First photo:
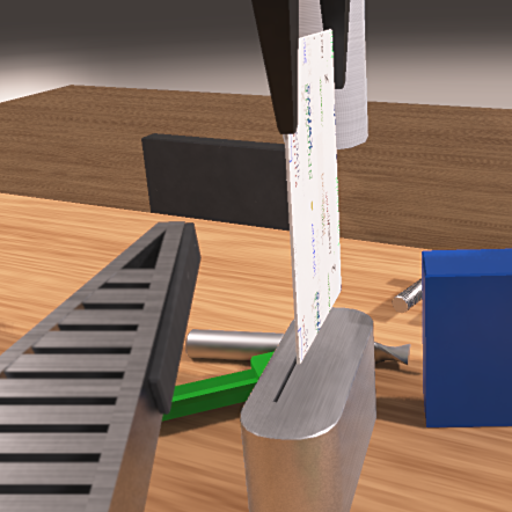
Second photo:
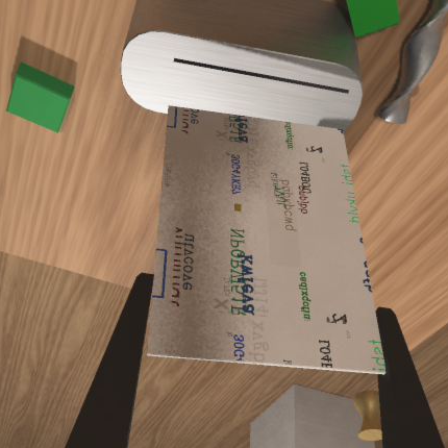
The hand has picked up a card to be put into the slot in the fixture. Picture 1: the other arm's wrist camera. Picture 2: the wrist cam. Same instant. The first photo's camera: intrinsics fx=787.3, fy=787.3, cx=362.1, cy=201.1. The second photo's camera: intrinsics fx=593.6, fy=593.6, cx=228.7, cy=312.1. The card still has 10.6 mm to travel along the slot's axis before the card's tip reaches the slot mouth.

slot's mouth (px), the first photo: (299, 353)
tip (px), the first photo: (321, 323)
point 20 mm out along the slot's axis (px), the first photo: (295, 294)
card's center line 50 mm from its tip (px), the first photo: (314, 163)
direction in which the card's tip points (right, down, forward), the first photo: [0.03, 0.96, 0.27]
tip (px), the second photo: (257, 118)
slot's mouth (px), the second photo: (262, 76)
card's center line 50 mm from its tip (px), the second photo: (263, 242)
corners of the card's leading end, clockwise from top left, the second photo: (172, 105), (338, 128), (337, 130), (172, 108)
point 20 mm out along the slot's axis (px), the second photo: (261, 117)
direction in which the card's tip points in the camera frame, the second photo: [-0.01, -0.82, 0.57]
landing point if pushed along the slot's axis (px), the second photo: (257, 97)
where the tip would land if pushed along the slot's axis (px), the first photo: (323, 354)

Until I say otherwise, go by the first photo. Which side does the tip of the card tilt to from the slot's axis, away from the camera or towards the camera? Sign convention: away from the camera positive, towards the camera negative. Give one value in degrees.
-3

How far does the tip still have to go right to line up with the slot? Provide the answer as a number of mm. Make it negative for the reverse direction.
-7

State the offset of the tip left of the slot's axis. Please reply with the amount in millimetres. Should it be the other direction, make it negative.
-7

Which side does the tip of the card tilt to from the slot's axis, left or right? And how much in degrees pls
left, 1°

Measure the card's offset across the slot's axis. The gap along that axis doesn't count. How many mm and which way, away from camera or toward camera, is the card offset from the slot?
2 mm toward the camera.

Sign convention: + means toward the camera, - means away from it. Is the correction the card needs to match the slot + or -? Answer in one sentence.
The correction is -.
